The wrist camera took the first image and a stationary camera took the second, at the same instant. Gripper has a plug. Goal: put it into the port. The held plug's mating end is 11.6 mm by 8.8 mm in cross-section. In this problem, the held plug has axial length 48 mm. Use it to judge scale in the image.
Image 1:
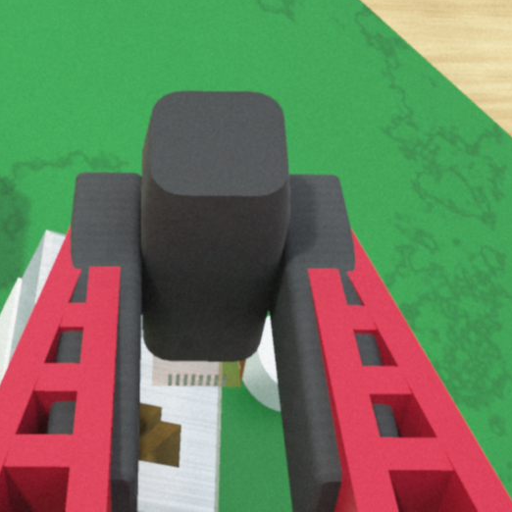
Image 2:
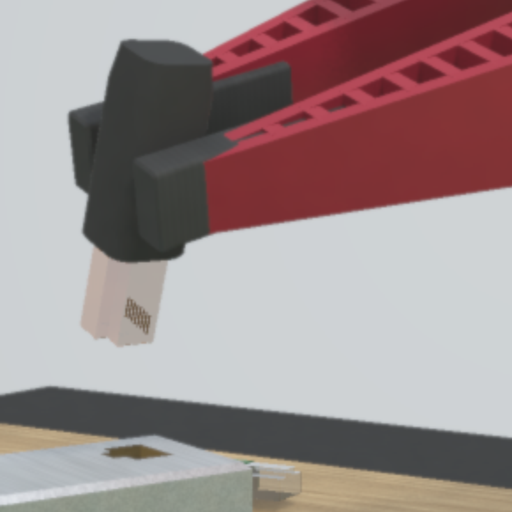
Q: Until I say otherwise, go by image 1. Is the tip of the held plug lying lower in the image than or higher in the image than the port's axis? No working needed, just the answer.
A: Higher

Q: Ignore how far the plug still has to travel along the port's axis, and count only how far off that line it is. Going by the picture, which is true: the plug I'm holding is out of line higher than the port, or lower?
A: higher

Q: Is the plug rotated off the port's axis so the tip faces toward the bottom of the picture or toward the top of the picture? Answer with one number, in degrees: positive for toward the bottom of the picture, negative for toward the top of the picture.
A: 1

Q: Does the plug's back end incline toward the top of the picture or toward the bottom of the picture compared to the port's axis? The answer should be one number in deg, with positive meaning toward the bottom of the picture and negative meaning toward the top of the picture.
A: -1

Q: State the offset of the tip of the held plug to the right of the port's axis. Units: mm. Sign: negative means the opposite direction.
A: 0

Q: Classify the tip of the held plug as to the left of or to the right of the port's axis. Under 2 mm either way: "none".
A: none

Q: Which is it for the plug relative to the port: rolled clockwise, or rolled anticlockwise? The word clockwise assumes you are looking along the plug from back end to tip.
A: Anticlockwise

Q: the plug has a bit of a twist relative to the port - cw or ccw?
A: ccw

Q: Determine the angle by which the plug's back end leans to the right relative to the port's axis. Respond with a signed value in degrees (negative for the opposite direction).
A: -20
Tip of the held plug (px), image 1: (195, 364)
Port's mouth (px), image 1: (143, 438)
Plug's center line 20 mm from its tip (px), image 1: (203, 291)
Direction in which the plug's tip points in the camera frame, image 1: [-0.01, 0.53, 0.85]
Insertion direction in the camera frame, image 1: [-0.34, 0.49, 0.80]
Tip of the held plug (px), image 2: (117, 329)
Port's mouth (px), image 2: (137, 451)
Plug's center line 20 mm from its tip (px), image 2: (137, 216)
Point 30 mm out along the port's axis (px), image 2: (138, 269)
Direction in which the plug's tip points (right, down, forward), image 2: [-0.23, 0.93, 0.27]
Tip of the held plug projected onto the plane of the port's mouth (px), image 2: (117, 454)
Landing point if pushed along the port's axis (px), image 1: (144, 415)
